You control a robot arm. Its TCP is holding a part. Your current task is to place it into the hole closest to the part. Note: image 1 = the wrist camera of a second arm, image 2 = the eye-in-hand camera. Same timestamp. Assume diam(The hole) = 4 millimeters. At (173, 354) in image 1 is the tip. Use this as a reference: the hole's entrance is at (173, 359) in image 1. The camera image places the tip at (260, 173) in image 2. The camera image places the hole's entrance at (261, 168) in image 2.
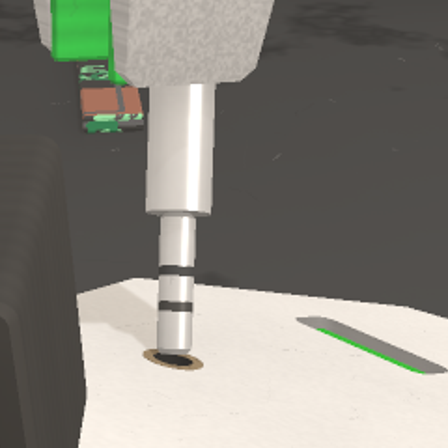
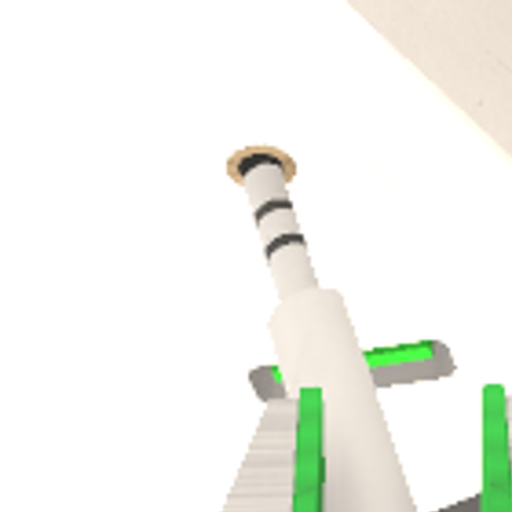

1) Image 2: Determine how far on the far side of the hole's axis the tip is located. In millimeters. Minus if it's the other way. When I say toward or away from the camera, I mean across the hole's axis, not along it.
0.0
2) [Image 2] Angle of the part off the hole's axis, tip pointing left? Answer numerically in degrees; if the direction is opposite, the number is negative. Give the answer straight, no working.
19
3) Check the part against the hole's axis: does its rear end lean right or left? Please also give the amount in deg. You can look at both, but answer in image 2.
right, 19 degrees
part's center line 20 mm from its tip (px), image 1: (180, 153)
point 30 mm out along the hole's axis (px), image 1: (234, 58)
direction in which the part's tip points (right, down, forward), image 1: [-0.03, 1.00, -0.02]
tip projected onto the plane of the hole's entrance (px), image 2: (261, 167)
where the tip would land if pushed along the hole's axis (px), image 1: (172, 359)
